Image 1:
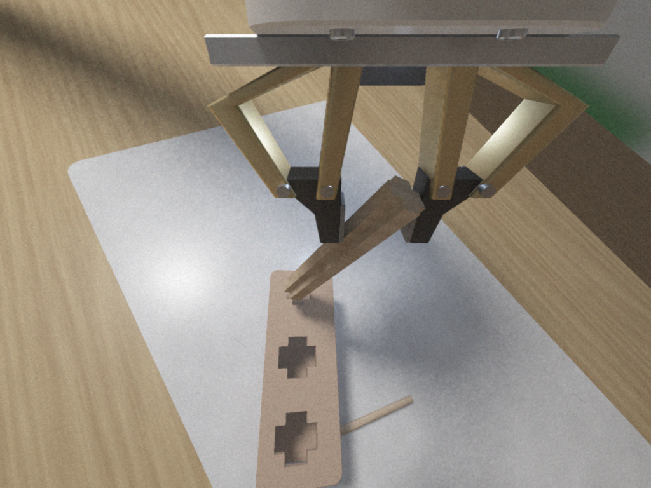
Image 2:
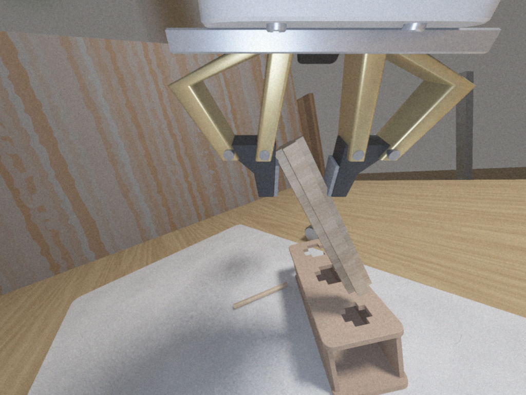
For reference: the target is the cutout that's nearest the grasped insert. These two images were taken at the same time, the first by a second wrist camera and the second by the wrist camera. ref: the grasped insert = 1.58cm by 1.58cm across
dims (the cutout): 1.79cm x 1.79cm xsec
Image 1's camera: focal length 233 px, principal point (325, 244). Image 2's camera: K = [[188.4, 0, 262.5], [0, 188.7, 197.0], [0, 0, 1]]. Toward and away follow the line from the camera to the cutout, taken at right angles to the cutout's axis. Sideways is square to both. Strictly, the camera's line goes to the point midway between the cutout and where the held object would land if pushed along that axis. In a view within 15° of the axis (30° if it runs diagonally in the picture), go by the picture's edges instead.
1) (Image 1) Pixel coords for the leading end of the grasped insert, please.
(295, 288)
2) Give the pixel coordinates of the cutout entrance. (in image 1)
(298, 293)
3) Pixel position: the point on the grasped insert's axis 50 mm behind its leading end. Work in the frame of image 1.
(333, 255)
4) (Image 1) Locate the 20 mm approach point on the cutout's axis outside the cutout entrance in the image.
(302, 285)
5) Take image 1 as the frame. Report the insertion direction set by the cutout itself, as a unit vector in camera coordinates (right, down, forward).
[-0.23, 0.43, 0.87]
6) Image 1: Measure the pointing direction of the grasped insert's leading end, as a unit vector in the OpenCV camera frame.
[-0.49, 0.47, 0.73]
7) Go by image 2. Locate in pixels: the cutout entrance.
(355, 313)
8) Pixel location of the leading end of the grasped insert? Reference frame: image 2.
(357, 284)
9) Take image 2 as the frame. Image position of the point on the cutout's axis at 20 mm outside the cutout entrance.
(351, 287)
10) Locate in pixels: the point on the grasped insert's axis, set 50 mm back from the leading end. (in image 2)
(326, 223)
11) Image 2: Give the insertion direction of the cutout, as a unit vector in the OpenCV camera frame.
[0.23, 0.95, 0.22]
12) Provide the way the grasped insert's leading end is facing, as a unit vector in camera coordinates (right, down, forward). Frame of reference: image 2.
[0.49, 0.82, 0.28]
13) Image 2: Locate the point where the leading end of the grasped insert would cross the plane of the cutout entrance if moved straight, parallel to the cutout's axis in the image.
(360, 309)
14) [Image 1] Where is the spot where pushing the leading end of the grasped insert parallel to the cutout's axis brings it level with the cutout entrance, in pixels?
(292, 295)
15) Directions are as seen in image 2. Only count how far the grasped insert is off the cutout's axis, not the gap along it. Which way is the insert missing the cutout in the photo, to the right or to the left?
It's missing it to the right.
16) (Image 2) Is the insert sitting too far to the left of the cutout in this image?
No
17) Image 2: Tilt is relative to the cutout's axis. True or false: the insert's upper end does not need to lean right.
false
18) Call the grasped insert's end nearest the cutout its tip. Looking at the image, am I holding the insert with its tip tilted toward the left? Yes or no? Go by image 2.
No
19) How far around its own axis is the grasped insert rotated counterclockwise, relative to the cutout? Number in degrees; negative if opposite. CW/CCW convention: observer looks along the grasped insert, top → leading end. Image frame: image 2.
-2
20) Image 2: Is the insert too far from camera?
Yes
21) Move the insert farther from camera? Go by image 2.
No
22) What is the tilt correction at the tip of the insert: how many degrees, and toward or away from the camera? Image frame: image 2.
11° toward the camera
